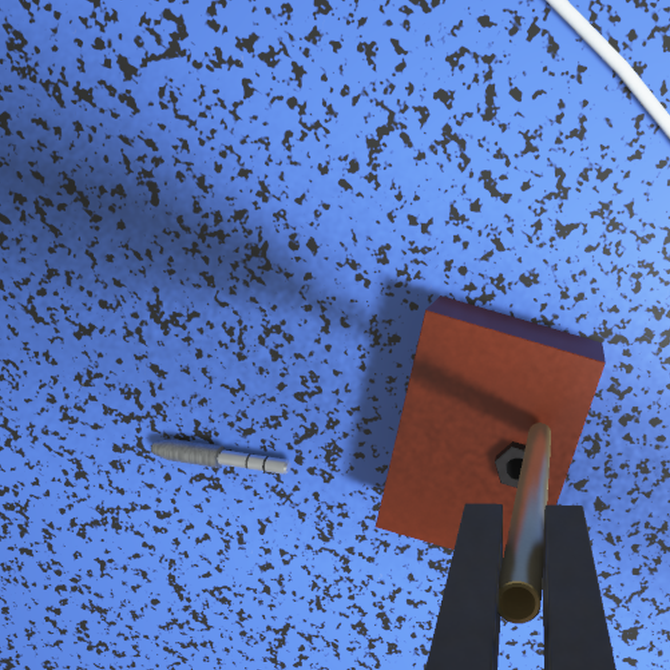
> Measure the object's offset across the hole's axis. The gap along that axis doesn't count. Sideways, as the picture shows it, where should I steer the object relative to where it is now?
Further left
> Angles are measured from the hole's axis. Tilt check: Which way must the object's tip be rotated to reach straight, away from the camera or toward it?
The tip must be rotated 9° toward the camera.
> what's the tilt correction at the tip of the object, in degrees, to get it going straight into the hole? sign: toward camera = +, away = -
+9°
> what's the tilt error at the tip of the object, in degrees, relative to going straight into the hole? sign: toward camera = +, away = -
-9°
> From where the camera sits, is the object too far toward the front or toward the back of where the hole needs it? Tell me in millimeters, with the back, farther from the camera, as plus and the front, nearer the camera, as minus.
-15.5 mm
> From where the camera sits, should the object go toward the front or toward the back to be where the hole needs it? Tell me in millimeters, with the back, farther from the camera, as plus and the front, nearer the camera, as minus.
+15.5 mm
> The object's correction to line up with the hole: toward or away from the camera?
Away
